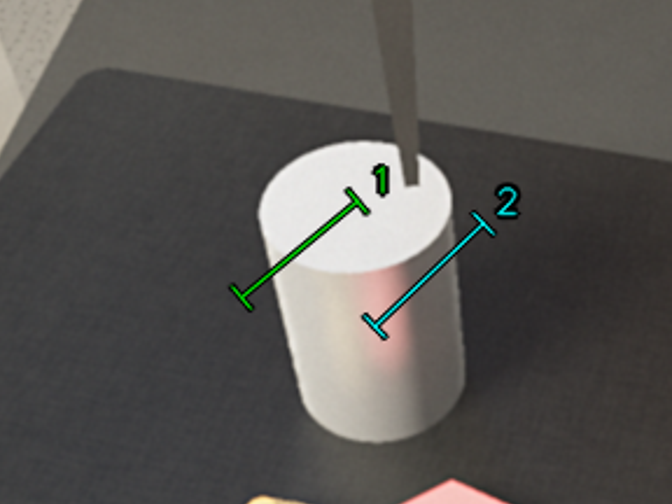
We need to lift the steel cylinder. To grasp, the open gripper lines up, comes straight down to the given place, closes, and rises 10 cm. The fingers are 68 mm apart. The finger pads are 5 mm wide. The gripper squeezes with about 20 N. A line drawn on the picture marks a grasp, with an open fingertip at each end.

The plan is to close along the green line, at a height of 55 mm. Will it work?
No.
